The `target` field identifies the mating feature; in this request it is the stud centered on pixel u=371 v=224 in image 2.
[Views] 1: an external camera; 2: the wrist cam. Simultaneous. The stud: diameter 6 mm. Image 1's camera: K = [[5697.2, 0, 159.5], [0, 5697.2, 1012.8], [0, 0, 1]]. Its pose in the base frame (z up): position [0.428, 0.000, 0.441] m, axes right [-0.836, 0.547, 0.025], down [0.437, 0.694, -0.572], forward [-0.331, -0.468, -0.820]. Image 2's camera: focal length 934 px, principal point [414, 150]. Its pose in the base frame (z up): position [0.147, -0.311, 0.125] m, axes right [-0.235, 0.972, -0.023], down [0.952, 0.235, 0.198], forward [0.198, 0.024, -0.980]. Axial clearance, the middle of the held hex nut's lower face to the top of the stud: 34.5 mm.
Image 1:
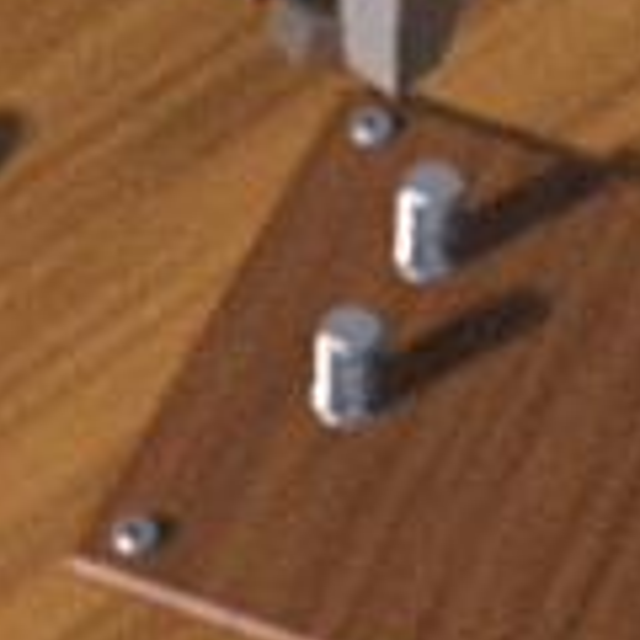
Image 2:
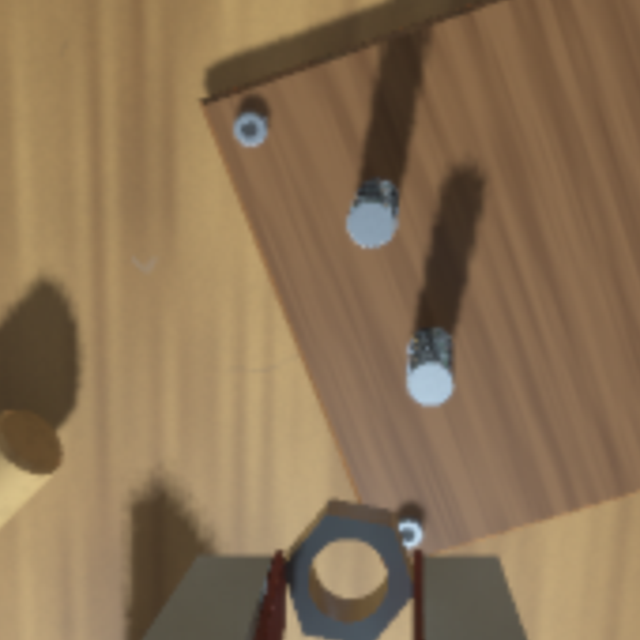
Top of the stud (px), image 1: [433, 182]
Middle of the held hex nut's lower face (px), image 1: [319, 44]
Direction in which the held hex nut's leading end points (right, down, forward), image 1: [-0.25, 0.70, 0.67]
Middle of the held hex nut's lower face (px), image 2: [351, 559]
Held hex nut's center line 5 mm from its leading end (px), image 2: [348, 580]
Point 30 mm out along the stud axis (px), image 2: [347, 319]
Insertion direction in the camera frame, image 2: [0.02, -0.20, 0.98]
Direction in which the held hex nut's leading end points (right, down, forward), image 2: [-0.01, 0.10, 1.00]
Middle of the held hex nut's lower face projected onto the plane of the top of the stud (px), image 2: [376, 383]
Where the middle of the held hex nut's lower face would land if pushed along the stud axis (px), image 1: [302, 291]

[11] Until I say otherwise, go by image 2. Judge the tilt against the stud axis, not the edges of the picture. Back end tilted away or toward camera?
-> toward

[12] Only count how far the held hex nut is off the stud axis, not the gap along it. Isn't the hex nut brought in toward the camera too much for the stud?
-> No

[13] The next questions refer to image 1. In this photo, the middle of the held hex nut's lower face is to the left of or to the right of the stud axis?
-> Left

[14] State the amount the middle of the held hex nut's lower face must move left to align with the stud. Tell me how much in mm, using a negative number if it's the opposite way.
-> -12.2
